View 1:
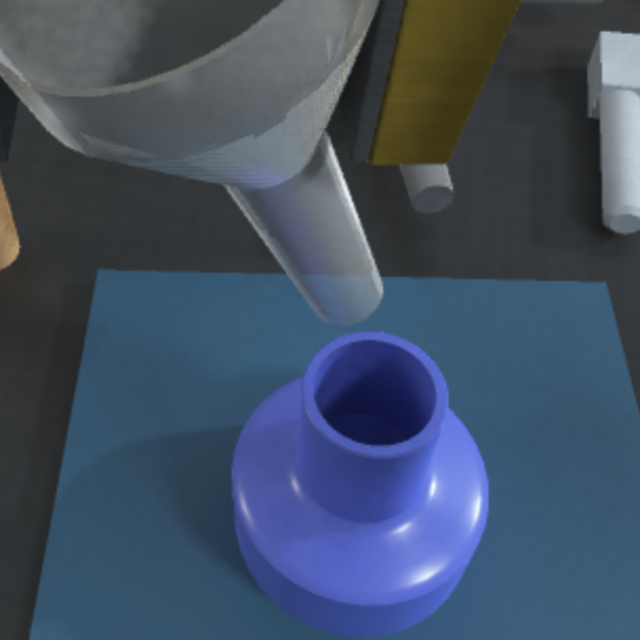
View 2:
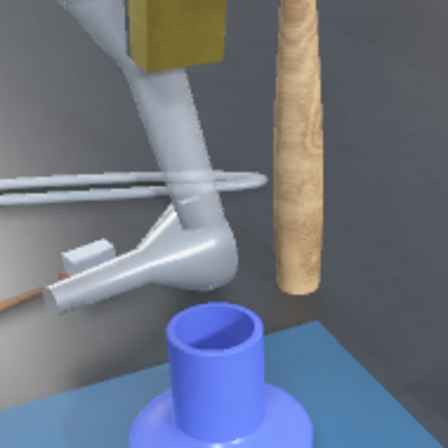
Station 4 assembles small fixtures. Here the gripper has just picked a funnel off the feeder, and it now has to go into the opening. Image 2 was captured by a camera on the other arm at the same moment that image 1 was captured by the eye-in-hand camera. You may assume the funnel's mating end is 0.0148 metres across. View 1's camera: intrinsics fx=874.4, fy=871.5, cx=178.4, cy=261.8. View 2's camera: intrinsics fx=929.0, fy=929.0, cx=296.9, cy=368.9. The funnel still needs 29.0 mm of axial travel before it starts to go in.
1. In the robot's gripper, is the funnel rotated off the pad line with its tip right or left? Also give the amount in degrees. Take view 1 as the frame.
22.9° right
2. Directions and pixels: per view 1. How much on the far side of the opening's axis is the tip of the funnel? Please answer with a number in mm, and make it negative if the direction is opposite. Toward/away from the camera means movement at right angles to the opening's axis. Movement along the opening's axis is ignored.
0.2
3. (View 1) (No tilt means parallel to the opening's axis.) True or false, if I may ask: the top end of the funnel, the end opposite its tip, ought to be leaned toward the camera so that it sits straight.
False
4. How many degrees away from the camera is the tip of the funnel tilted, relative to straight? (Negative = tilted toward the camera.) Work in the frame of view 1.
11.1°
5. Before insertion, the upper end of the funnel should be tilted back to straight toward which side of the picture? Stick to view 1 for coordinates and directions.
Right
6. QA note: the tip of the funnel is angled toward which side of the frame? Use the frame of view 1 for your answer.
Right
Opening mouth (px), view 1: (374, 390)
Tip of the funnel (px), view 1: (346, 292)
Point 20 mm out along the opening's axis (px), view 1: (385, 331)
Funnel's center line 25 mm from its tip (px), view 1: (303, 212)
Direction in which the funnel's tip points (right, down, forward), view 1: [0.39, 0.48, 0.79]
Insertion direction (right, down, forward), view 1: [0.08, 0.61, 0.79]
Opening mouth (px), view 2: (214, 327)
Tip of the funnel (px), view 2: (203, 222)
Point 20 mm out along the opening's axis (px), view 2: (210, 264)
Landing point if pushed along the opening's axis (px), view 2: (209, 314)
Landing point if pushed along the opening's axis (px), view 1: (335, 382)
